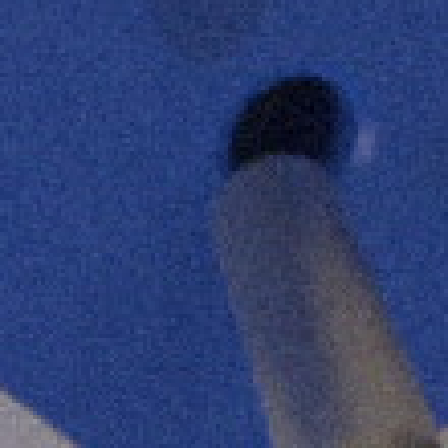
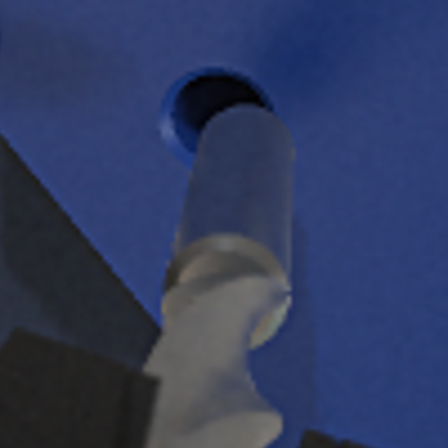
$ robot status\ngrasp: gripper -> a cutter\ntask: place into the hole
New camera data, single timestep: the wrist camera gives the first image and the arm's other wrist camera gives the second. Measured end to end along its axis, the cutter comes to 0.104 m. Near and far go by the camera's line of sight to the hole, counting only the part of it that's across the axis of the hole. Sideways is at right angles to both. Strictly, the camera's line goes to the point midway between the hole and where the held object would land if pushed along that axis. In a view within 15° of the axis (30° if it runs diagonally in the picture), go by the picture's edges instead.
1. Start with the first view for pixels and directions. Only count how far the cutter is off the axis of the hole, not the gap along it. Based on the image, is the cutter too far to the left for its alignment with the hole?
Yes
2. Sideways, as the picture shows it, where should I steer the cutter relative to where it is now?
Further right
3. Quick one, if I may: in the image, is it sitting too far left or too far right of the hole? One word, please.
left
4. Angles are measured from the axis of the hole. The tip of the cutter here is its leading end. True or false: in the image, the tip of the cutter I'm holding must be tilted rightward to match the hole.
False
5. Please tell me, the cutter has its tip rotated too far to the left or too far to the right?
Too far to the right.
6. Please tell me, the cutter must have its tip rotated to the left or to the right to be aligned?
To the left.
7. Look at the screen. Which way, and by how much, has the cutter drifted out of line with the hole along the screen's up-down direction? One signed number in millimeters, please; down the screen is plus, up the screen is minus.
+3.3 mm
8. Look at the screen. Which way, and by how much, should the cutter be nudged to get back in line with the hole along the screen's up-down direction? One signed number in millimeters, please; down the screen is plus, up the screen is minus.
-3.3 mm
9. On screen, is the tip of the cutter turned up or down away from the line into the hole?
up
